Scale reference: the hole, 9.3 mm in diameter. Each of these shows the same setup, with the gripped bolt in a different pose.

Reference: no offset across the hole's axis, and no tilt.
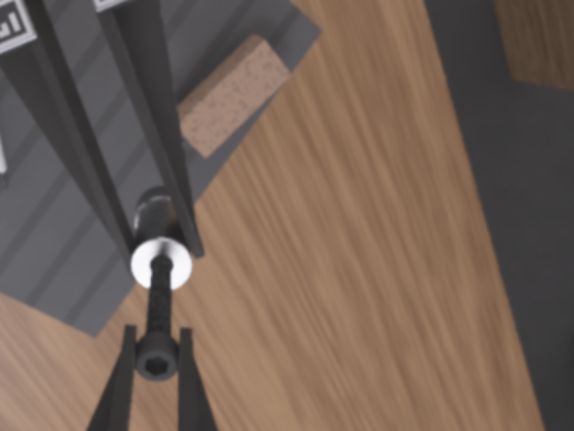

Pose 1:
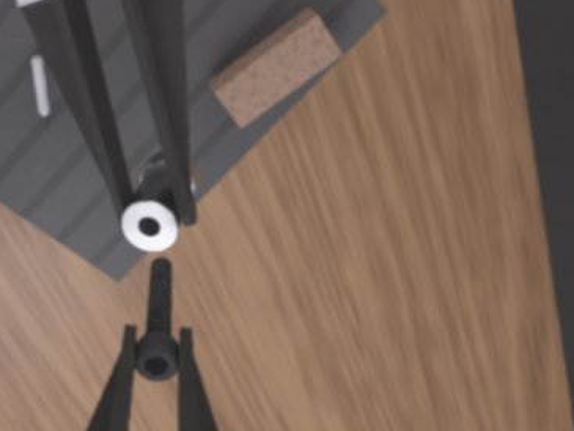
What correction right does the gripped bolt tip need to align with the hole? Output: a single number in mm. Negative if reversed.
-9.4
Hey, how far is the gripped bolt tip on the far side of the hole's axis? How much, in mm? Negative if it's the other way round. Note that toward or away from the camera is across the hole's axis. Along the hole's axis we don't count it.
+5.1
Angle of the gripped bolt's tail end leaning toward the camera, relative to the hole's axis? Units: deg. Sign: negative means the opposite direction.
+8
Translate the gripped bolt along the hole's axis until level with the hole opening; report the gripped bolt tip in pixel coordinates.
(168, 246)

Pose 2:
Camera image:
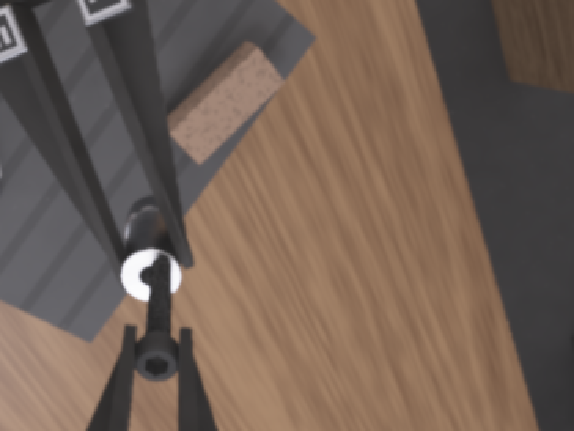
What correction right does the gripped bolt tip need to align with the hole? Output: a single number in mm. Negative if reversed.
-3.5
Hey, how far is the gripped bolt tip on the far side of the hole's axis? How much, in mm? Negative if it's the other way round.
-4.8
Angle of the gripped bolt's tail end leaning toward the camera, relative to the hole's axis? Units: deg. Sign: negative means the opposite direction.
0
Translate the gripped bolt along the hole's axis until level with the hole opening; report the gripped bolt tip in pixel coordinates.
(161, 265)

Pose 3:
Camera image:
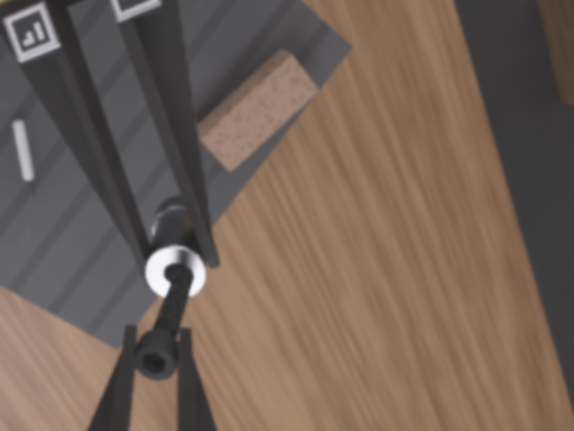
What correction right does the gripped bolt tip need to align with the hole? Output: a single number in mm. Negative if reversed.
-3.3
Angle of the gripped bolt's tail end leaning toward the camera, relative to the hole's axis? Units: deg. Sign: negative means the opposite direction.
+2
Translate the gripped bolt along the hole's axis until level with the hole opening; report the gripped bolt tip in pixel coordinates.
(184, 274)

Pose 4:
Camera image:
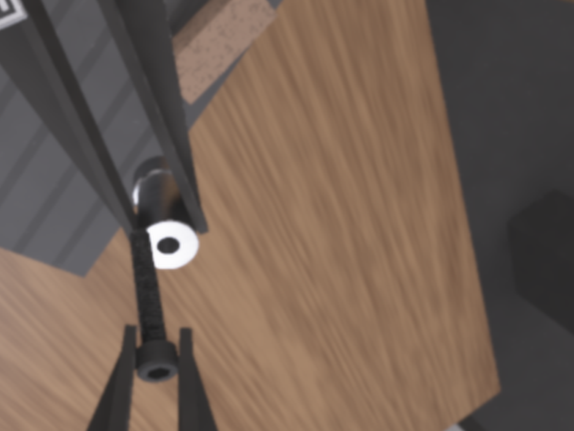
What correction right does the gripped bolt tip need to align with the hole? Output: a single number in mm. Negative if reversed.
+9.7
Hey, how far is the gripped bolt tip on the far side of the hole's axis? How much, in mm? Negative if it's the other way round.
-8.4
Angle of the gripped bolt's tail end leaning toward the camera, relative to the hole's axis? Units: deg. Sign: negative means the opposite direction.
-11
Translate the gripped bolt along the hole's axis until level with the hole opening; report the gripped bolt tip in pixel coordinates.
(139, 229)

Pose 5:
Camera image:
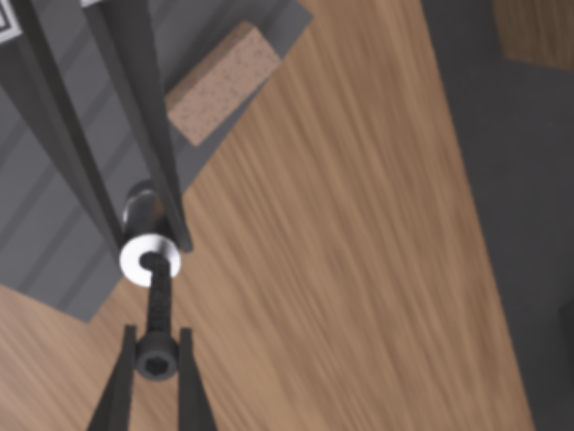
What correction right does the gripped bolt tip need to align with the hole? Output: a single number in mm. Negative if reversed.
-4.1
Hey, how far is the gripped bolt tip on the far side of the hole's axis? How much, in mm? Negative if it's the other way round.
+1.0
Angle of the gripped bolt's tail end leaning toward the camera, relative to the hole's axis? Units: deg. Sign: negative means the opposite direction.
+2
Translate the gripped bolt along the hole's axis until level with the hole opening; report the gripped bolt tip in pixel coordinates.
(161, 264)

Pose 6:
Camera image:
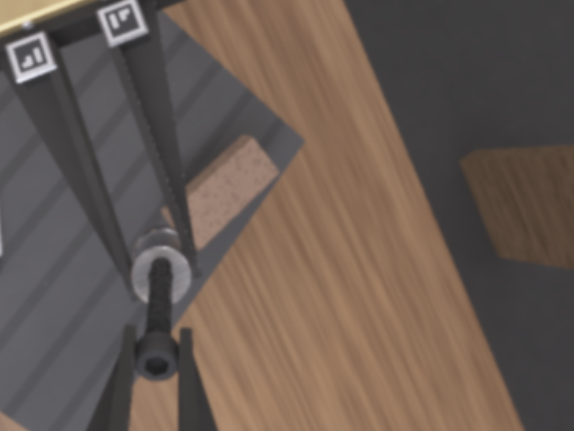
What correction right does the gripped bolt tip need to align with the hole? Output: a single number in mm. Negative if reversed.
-0.3
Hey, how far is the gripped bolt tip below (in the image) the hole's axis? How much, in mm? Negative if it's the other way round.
-4.4
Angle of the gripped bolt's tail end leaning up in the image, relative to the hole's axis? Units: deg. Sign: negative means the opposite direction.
-20
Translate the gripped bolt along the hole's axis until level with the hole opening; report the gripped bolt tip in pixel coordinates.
(161, 264)

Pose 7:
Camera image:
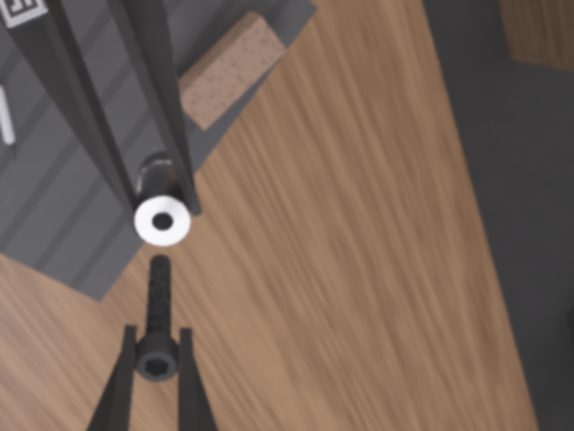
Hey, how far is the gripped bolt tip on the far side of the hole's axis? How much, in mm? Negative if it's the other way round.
+3.9
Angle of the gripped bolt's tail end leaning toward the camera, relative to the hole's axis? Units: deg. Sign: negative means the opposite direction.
0
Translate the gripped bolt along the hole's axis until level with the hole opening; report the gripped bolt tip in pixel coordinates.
(162, 230)
